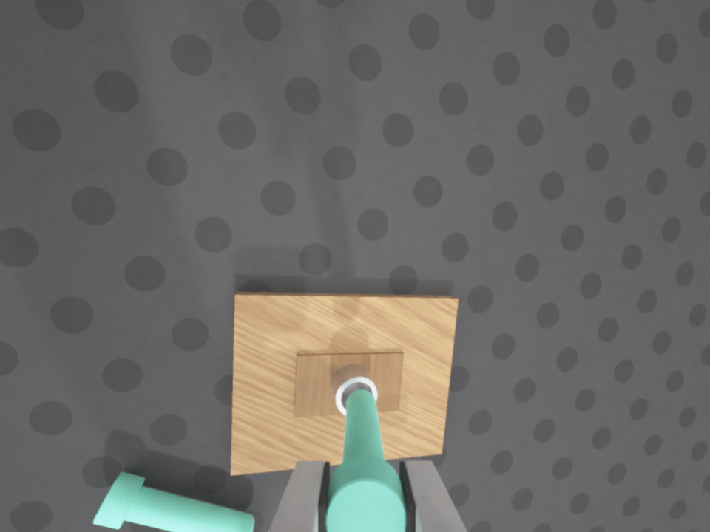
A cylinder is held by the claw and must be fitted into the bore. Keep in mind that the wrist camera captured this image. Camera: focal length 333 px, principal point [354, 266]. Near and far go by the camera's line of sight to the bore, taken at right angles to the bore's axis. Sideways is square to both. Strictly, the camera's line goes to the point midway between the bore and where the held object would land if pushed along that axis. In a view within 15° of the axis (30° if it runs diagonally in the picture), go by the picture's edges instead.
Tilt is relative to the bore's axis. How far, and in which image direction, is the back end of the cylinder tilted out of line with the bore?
9° to the left
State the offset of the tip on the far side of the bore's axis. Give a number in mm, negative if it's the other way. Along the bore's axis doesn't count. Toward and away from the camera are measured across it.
-3.1
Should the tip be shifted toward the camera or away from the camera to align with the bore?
away
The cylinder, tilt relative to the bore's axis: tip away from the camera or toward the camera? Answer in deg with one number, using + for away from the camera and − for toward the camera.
12
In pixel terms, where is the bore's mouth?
[357, 397]
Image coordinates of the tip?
[361, 402]
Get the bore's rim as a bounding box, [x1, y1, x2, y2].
[340, 382, 372, 413]
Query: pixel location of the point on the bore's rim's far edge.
[363, 411]
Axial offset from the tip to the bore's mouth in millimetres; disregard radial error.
10.7 mm
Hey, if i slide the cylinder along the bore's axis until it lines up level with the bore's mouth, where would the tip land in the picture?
[356, 392]
